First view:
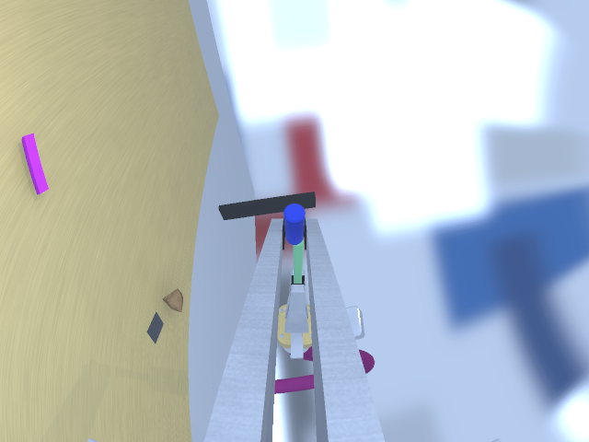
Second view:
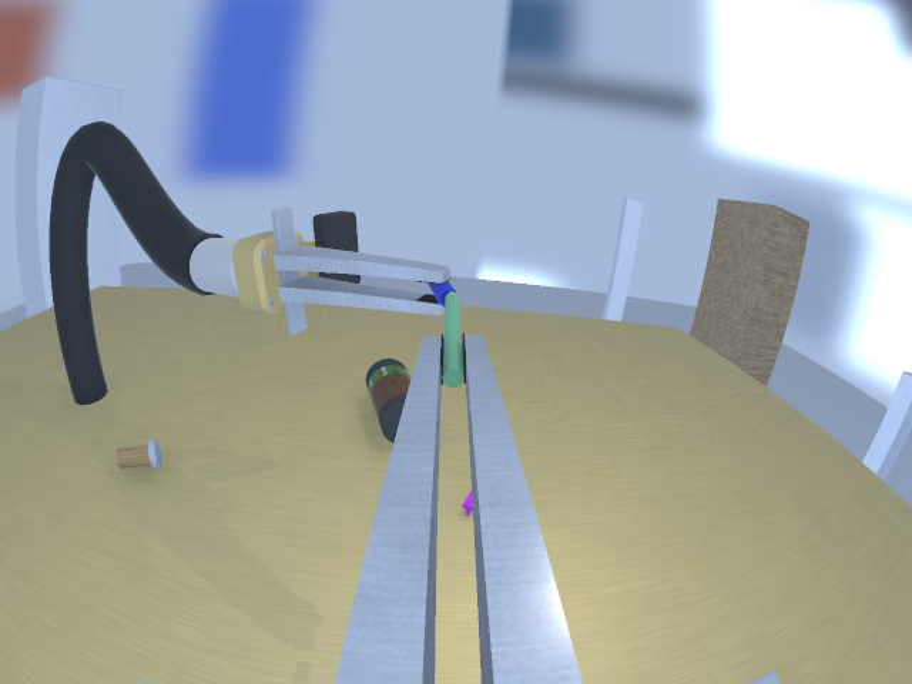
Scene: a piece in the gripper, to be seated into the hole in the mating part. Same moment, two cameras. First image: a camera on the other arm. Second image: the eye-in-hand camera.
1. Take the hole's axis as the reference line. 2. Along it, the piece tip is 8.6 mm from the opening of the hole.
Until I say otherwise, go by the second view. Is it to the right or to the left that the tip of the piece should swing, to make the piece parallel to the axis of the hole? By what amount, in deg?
Left, 12°
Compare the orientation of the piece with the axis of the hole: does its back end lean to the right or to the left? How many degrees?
Left, 12°
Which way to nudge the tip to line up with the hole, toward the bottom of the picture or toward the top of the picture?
Down
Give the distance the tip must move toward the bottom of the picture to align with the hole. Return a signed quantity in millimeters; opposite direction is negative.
2.6
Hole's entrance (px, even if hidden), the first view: [294, 236]
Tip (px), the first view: [298, 241]
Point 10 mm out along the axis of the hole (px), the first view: [294, 243]
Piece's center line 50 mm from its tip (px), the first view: [297, 277]
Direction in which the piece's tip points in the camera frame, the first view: [0.00, -0.63, -0.78]
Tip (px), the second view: [452, 298]
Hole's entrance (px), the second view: [447, 297]
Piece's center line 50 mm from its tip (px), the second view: [452, 342]
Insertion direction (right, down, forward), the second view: [-0.22, -0.42, 0.88]
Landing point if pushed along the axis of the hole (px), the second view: [448, 292]
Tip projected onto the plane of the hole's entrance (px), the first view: [298, 235]
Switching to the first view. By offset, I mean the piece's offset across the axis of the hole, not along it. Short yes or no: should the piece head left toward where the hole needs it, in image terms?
Yes
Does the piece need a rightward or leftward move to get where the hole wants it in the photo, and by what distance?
Leftward, 2.6 mm
